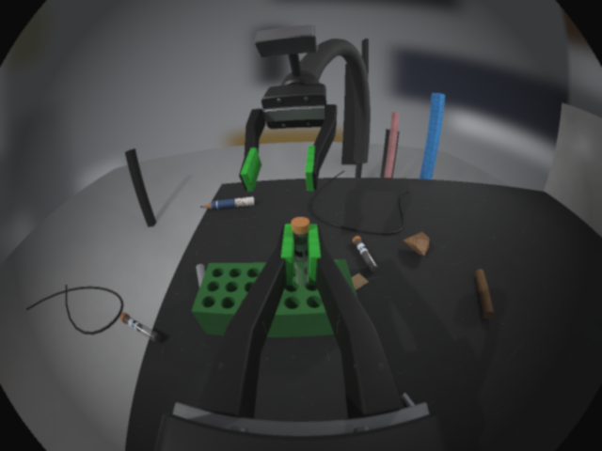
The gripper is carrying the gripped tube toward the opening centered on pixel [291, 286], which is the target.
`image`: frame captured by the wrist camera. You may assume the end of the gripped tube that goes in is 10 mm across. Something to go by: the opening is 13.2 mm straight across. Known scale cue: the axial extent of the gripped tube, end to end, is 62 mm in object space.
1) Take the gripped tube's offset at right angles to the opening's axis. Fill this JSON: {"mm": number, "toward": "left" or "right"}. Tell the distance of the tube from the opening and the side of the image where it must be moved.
{"mm": 9.3, "toward": "left"}

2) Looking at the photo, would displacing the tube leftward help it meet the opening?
Yes

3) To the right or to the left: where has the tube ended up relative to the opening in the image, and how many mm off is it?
To the right, 9.3 mm

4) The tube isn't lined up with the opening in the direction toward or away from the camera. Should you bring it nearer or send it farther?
Farther

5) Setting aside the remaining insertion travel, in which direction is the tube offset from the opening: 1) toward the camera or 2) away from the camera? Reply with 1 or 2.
1
